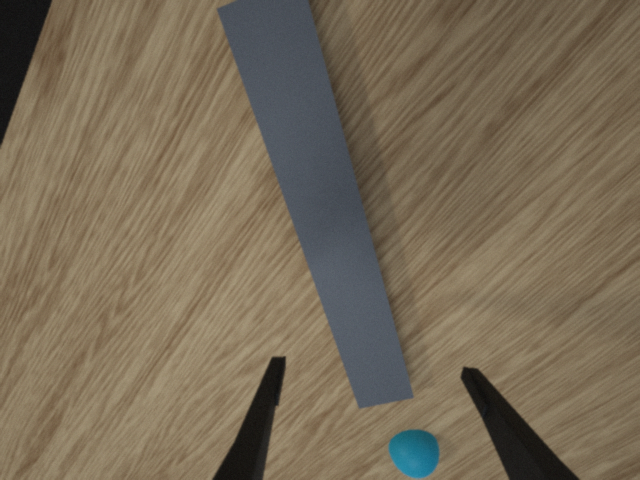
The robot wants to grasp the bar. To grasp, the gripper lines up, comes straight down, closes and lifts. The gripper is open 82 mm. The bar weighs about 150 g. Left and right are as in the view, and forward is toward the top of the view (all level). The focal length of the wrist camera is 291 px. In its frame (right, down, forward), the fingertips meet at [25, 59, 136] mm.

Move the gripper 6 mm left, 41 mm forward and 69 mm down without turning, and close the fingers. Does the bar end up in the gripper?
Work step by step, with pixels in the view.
Open fingertips: [289, 232] and [416, 238]
Their height above the table: 7 mm
Way in: clear.
The fingers overlap it by 8 mm from their tips.
Width at the pads: 47 mm
Once gripped, the pads press on it about 20° from head-on.
Weight: about 150 g
Center of mass: [337, 242], 5 mm horizontally from the middle of where it's gripped
The pads can hold that.
Answer: Yes

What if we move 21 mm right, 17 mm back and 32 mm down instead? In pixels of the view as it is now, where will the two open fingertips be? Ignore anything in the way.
[330, 345] and [470, 353]

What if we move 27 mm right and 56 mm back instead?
[340, 445] and [495, 455]

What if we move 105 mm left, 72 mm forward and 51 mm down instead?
[107, 187] and [252, 194]

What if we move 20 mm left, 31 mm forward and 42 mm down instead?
[259, 263] and [404, 270]

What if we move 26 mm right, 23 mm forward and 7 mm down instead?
[341, 313] and [520, 323]

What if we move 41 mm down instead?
[295, 311] and [432, 319]

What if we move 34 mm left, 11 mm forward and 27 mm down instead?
[231, 307] and [380, 316]

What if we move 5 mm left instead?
[276, 361] and [451, 371]
